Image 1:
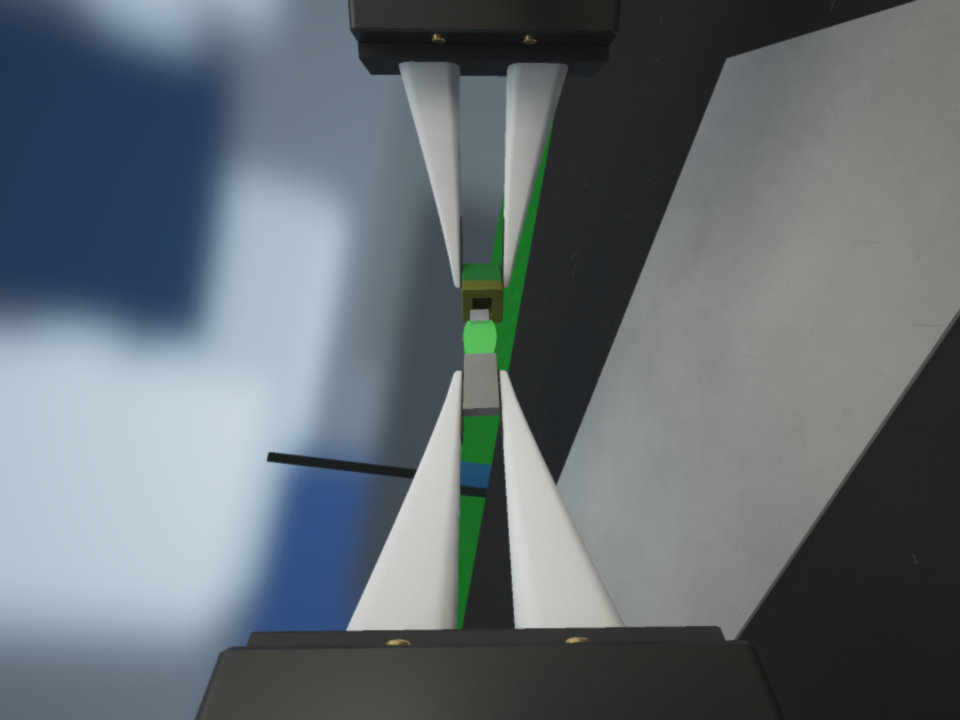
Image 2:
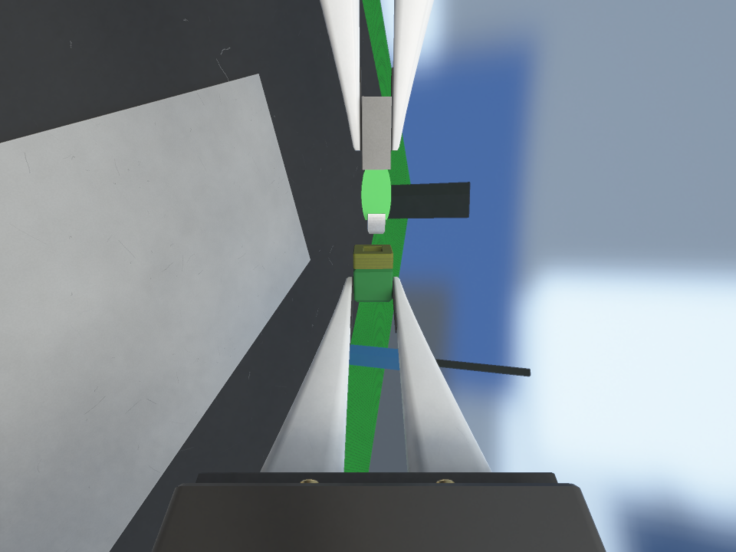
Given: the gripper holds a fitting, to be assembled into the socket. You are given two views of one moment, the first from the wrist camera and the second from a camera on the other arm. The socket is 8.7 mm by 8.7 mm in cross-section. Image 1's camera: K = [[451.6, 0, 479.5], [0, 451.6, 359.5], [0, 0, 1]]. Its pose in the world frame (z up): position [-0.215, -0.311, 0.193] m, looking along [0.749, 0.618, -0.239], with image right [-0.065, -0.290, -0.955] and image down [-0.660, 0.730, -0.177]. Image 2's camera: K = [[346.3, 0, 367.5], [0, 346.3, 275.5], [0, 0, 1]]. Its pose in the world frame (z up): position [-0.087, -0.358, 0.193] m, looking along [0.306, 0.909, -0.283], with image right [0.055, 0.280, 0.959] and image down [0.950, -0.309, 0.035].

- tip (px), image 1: x=479, y=315
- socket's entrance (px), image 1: x=482, y=306
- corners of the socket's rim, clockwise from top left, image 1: x=472, y=298, x=492, y=298, x=492, y=314, x=472, y=314
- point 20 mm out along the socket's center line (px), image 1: x=483, y=333
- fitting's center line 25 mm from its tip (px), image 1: x=480, y=352
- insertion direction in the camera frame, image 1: [-0.01, -0.65, 0.76]
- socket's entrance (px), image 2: x=372, y=248
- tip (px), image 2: x=375, y=232
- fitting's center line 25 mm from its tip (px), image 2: x=376, y=176
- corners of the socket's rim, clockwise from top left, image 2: x=363, y=246, x=381, y=246, x=382, y=251, x=363, y=251
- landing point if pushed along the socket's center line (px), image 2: x=375, y=249
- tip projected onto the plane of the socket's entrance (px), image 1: x=479, y=305

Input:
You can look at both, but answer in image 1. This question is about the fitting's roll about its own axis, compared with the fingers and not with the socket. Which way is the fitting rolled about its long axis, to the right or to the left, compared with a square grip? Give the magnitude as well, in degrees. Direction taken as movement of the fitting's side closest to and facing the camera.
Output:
3° left

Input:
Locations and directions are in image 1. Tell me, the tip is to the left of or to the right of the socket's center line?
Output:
left

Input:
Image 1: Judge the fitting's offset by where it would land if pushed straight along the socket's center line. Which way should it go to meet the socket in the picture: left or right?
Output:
Right

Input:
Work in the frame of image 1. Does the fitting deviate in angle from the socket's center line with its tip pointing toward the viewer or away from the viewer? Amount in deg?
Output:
0°

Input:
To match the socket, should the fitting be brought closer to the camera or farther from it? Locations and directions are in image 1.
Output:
Farther

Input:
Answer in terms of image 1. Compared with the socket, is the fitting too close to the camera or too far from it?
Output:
Too close

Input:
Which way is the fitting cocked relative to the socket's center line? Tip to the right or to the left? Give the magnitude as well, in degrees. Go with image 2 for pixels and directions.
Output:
0°

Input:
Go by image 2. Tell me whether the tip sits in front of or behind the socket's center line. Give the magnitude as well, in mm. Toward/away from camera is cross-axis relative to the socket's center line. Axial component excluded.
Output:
0.8 mm in front
